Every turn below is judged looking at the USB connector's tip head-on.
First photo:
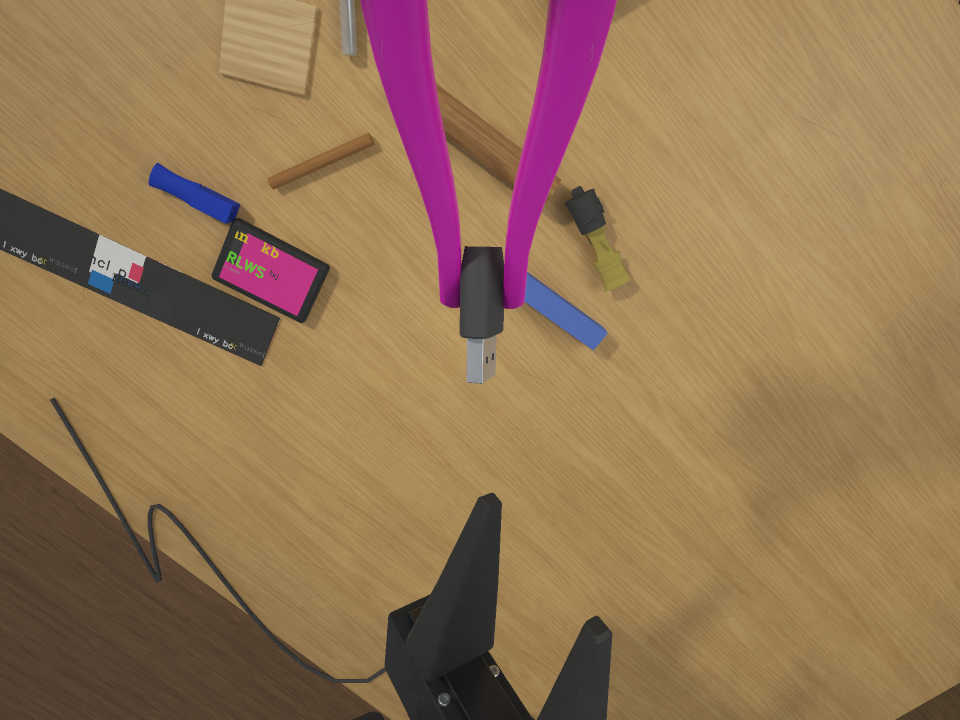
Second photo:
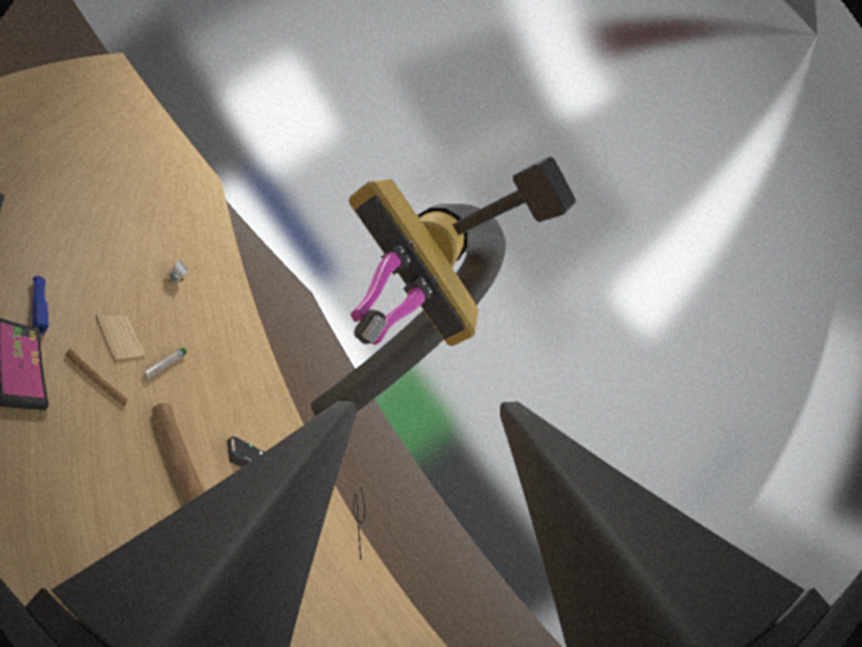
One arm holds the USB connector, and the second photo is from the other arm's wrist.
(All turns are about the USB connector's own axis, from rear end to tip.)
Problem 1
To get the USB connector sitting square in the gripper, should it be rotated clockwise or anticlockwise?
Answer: clockwise
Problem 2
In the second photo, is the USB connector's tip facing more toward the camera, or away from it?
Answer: toward
